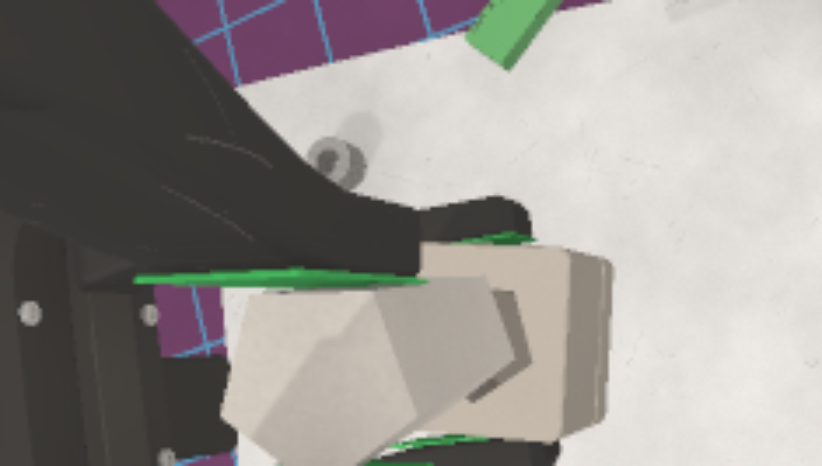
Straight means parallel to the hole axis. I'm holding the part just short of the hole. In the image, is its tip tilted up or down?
Up
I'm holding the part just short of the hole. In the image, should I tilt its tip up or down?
Down
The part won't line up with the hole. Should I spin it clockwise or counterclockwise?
Spin it 4° clockwise.
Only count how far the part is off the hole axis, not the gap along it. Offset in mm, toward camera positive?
5.9 mm
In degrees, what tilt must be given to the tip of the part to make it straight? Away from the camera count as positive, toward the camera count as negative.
-7°
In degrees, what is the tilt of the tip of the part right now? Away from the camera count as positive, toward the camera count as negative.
+7°
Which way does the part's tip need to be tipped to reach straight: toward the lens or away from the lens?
Toward the lens, by 7°.
